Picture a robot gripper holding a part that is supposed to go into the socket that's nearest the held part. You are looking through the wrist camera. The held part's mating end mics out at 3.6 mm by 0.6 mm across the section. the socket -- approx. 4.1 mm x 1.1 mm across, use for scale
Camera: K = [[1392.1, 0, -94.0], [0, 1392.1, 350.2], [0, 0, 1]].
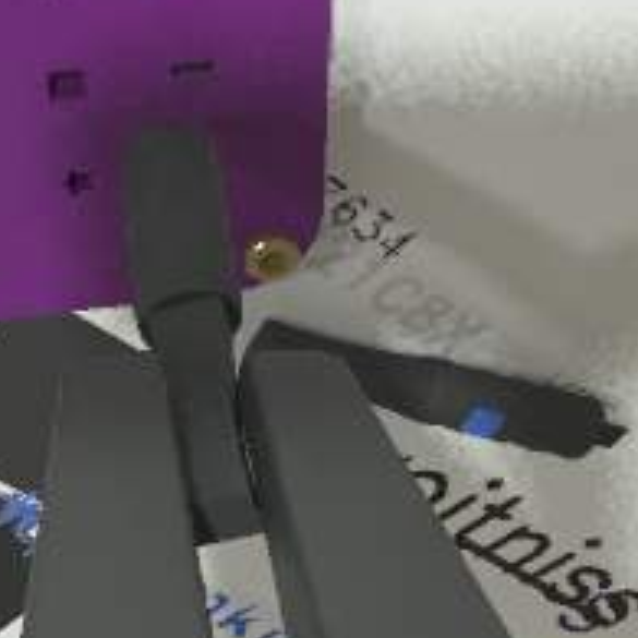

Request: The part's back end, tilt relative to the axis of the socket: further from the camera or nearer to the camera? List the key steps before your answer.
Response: If it were straight, the part would be seen about 36° from end-on
It's seen about 34° from end-on
Its back end leans 36 - 34 = 2° nearer to the camera, so its tip points further from the camera
Answer: nearer

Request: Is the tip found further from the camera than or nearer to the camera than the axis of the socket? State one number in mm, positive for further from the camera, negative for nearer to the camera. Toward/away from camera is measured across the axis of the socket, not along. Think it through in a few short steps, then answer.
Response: Tip at (163, 125), socket at (191, 68)
Gap along the axis ≈ 6.6 mm
Pushed straight in, it lands at (156, 85)
Its miss has a component of 9.5 px further from the camera
Scale that way ≈ 8.63 px/mm
Offset = 9.5 / 8.63 = 1.1 mm
Answer: +1.1

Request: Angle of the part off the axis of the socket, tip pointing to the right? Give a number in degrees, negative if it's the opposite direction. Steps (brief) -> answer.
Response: Tip at (163, 125)
30 mm back along its center line: (192, 338)
If it were straight, that would be at (202, 347)
The difference has a component of 8.4 px to the left
At about 12.99 px/mm, that's 8.4 / 12.99 = 0.6 mm
Its back end leans asin(0.6 / 30) = 1° that way, so its tip points to the right
Answer: +1

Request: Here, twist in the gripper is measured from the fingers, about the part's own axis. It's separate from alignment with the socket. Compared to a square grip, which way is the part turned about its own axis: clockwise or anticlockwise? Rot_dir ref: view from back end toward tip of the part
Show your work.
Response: Across its tip, its midline runs from (145, 131) to (182, 119)
Square in the fingers, that would run from (144, 124) to (182, 126)
So it's rolled about 23° anticlockwise
Answer: anticlockwise
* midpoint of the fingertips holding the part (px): (197, 369)
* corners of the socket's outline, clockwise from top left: (170, 66), (212, 60), (213, 70), (170, 75)
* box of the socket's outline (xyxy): [170, 60, 213, 75]
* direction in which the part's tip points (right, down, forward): [0.06, -0.67, 0.74]
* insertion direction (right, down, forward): [0.03, -0.70, 0.72]
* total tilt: 3°
